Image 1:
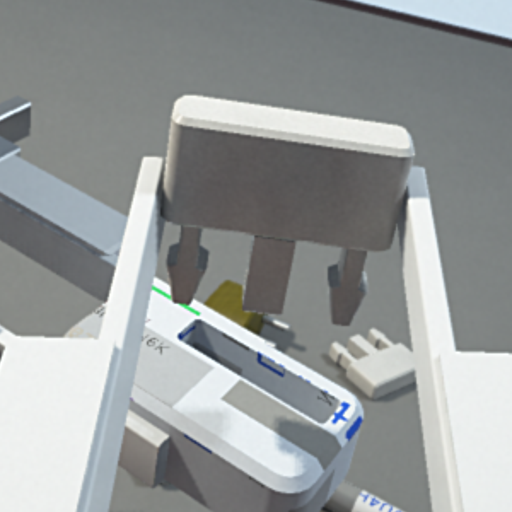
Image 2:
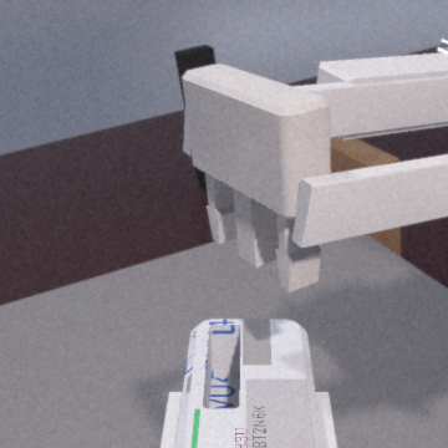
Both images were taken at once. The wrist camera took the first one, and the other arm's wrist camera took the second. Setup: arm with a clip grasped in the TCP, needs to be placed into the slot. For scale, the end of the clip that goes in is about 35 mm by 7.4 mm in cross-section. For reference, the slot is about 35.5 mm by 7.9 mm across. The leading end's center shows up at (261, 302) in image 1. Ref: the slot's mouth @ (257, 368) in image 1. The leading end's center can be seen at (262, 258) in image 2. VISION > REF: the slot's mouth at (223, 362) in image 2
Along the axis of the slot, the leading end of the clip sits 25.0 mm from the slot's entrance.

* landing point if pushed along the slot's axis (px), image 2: (261, 356)
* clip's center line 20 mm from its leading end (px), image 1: (279, 205)
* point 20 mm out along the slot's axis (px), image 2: (221, 284)
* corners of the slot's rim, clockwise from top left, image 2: (209, 324), (241, 324), (239, 408), (202, 408)
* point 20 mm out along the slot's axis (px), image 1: (272, 292)
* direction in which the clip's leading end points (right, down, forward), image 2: [0.08, 0.80, 0.59]
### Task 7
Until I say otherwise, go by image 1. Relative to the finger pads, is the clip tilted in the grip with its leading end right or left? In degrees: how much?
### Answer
7° left
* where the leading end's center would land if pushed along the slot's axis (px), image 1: (243, 401)
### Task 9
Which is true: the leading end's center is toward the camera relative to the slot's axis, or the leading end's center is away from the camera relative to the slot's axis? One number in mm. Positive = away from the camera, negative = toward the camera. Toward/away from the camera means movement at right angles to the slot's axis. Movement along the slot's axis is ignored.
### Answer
-9
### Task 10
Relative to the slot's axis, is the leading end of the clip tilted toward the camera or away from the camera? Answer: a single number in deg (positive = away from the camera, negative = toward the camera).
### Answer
-5
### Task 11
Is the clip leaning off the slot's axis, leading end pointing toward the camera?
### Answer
yes
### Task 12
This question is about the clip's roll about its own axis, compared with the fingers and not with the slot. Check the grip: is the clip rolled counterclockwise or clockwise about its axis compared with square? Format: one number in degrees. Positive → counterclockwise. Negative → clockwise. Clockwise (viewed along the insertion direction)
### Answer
1
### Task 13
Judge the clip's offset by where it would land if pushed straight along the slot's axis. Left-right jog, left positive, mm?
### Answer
-1 mm
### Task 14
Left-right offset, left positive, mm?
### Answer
1 mm
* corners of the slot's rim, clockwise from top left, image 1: (174, 337), (197, 317), (343, 401), (323, 426)
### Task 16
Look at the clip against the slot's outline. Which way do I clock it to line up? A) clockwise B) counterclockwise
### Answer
A
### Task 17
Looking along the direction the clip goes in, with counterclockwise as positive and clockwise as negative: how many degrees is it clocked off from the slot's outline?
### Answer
31°
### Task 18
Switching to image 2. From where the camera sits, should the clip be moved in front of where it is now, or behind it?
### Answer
in front
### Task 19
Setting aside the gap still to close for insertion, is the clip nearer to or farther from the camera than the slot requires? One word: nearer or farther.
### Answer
farther
